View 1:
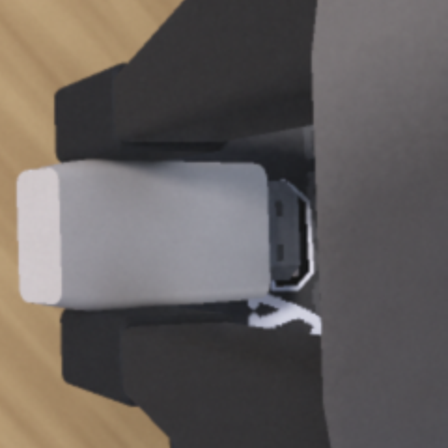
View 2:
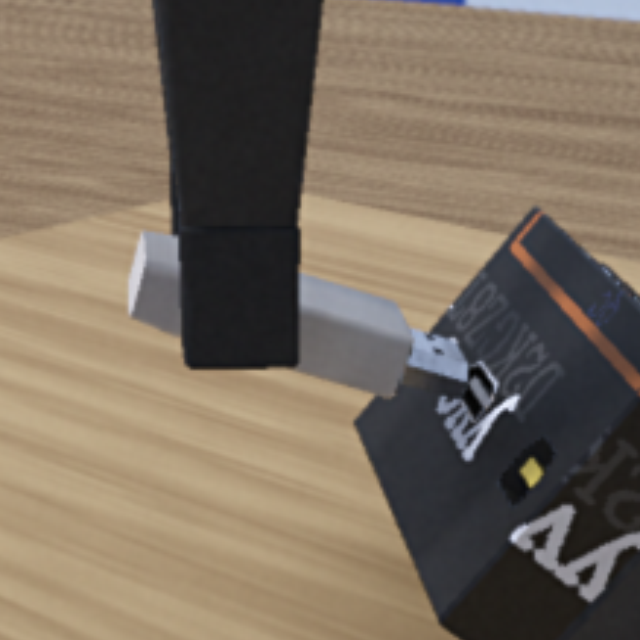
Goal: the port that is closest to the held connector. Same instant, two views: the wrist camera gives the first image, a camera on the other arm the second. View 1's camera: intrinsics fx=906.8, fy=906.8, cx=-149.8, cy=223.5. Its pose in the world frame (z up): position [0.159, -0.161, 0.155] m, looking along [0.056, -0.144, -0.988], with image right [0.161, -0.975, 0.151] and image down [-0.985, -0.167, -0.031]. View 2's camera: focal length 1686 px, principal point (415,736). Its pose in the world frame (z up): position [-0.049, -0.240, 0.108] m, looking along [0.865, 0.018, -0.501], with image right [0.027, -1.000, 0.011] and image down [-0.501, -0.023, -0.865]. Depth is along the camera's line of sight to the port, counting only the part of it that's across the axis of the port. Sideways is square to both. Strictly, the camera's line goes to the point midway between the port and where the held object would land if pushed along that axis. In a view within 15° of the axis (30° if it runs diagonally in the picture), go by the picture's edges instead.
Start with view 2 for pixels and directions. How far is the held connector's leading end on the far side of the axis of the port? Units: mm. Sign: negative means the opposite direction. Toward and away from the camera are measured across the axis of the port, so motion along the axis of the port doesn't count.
1.0

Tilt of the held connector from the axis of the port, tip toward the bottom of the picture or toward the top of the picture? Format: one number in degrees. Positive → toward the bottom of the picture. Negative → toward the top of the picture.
-22

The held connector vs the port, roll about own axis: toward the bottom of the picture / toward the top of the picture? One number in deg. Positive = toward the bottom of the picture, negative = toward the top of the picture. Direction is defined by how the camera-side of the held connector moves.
1

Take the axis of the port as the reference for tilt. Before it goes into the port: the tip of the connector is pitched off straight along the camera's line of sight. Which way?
Toward the lens
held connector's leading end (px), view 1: (286,230)
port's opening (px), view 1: (290,237)
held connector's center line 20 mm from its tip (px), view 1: (185,232)
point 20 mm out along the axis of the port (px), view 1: (246,240)
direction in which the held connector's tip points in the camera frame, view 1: [0.89, -0.01, 0.46]
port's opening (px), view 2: (475,388)
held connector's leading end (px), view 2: (457,368)
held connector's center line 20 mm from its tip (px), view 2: (318,327)
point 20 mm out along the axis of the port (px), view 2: (365,297)
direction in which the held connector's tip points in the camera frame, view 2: [0.93, 0.21, 0.30]
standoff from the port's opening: 3.5 mm
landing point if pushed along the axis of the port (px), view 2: (476,384)
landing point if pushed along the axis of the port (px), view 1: (292,230)
